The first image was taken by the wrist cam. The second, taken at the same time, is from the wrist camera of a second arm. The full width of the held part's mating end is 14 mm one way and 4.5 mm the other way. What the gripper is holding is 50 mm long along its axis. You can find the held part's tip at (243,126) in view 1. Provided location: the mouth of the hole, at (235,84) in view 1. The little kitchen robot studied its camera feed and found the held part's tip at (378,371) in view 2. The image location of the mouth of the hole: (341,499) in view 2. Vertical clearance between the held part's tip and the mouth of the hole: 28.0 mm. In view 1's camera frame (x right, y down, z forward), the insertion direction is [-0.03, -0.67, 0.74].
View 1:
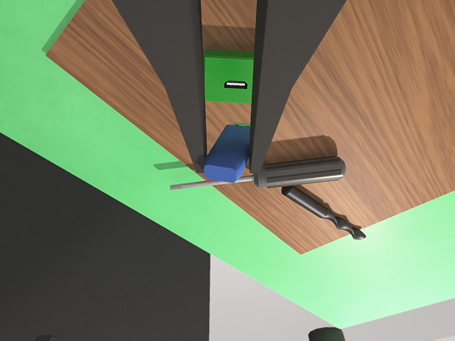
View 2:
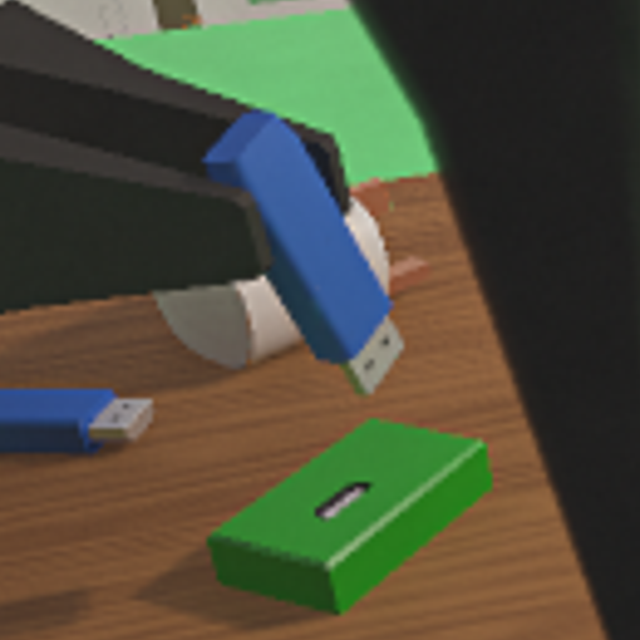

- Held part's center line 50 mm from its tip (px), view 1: (220,173)
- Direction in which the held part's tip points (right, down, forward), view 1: [0.25, -0.53, 0.81]
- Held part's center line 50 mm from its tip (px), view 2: (240,138)
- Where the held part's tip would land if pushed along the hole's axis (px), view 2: (404,501)
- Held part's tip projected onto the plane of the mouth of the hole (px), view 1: (240,103)
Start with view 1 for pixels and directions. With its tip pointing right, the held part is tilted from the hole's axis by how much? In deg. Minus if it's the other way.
14.7
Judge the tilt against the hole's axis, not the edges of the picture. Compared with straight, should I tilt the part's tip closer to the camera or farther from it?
Closer to the camera.
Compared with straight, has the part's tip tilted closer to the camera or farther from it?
Farther from the camera.
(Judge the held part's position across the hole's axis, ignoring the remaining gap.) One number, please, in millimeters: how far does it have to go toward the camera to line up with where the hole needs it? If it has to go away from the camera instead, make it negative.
+12.9 mm
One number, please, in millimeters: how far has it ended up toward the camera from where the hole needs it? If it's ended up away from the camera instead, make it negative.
-12.9 mm
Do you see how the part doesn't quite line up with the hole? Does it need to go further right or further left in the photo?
It needs to go further left.
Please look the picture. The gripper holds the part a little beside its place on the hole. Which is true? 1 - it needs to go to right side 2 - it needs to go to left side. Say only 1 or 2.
2
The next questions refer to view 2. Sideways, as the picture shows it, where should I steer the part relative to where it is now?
Further left
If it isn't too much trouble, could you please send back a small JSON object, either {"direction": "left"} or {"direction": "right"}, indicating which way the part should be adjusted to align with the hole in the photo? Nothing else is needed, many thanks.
{"direction": "left"}
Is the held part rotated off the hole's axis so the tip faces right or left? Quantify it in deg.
Right, 16.7°
